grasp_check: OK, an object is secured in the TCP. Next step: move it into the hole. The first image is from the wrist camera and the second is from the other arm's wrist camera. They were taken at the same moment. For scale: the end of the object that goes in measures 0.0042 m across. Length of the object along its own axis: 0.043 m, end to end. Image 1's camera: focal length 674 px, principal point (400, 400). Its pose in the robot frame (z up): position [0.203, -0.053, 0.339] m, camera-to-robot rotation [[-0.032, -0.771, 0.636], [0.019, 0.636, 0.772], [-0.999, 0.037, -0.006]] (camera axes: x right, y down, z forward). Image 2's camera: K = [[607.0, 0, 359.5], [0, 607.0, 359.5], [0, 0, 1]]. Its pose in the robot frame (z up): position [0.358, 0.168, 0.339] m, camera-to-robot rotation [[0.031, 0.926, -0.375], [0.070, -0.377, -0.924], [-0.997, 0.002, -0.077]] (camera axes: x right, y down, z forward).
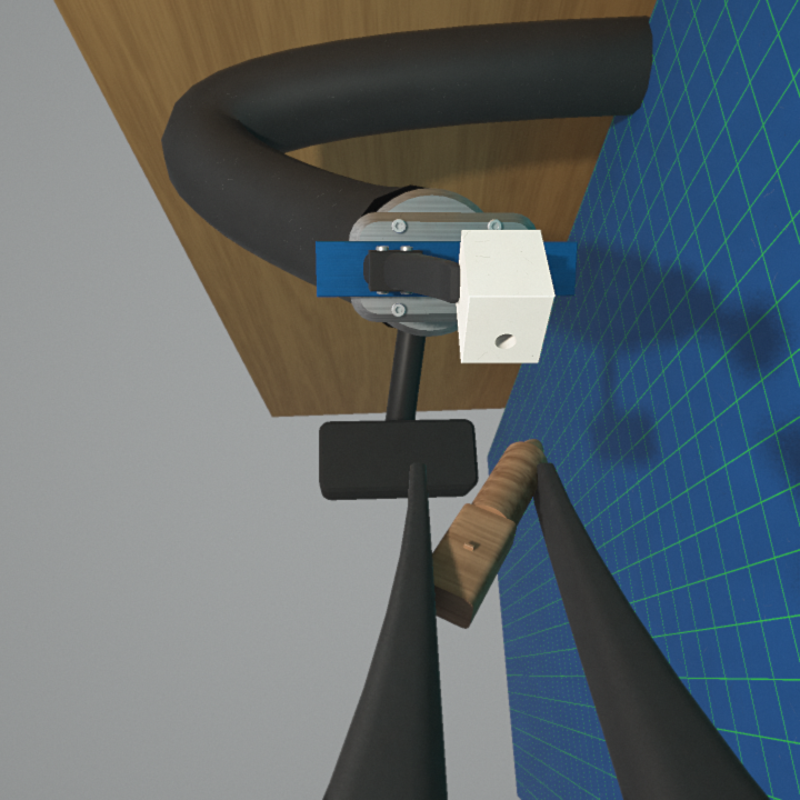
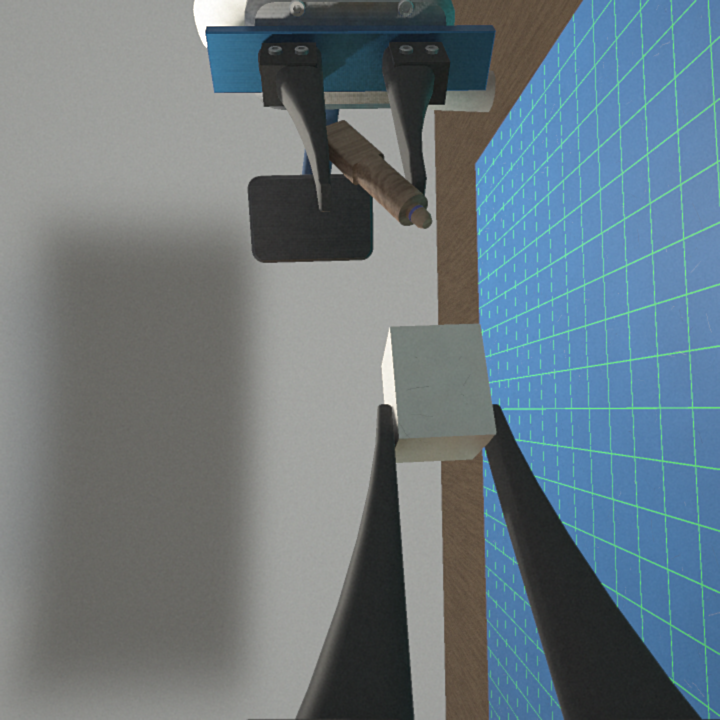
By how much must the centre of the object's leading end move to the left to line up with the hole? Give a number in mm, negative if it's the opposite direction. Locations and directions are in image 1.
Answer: 2.8
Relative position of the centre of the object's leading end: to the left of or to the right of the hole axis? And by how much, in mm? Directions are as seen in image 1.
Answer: Right, 2.8 mm
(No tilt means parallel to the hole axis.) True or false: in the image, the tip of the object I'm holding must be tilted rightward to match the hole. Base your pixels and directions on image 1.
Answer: False
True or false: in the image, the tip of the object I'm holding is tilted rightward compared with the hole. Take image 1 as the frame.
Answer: True
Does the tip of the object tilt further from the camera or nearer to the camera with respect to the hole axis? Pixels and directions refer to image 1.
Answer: Further
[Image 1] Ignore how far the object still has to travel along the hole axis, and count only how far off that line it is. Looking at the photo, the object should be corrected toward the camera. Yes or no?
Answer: No
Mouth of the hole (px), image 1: (505, 341)
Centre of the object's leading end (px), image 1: (535, 444)
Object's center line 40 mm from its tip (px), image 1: (450, 588)
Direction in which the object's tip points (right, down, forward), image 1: [0.46, -0.48, 0.74]
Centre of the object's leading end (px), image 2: (427, 223)
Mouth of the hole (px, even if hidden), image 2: (431, 339)
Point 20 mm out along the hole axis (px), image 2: (422, 255)
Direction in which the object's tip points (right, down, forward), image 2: [0.53, 0.66, -0.53]
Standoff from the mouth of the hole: 29.6 mm
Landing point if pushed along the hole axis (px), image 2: (441, 342)
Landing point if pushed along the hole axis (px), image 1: (517, 335)
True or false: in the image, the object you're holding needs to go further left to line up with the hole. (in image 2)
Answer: True
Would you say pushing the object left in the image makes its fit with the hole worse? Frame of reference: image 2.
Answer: No
